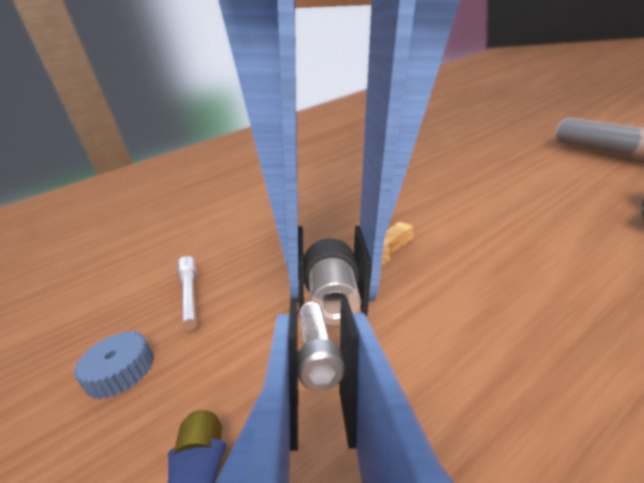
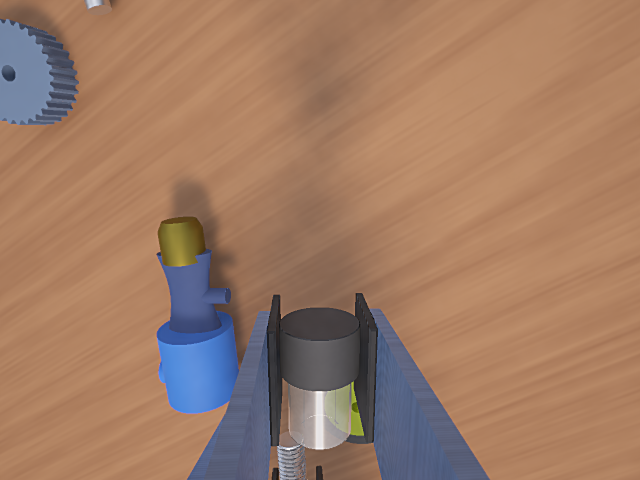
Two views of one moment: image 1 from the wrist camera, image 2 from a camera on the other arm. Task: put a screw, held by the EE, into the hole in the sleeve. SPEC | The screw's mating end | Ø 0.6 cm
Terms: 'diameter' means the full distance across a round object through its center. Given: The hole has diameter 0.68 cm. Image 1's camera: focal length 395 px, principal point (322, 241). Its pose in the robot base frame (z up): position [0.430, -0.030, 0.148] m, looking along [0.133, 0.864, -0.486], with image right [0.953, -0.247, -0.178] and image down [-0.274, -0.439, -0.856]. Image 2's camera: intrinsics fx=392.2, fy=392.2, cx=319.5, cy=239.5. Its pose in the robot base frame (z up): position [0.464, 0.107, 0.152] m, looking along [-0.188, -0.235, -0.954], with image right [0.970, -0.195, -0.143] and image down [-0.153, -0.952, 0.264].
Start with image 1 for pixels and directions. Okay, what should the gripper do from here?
Swing the screw's rear end 4° left and 4° farther from the camera, pivoting on its tip. Shift the screw 6.3 mm right. Then guide it straight in.
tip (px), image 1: (311, 311)
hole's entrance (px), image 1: (335, 305)
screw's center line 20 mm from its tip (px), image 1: (320, 363)
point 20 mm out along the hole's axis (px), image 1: (343, 359)
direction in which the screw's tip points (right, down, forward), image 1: [-0.12, -0.36, 0.93]
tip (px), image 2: (290, 438)
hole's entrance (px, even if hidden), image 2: (319, 428)
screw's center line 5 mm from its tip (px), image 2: (291, 460)
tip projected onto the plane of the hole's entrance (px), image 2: (289, 428)
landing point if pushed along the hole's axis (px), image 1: (310, 306)

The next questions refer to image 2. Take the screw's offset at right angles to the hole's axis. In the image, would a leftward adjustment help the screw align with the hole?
No
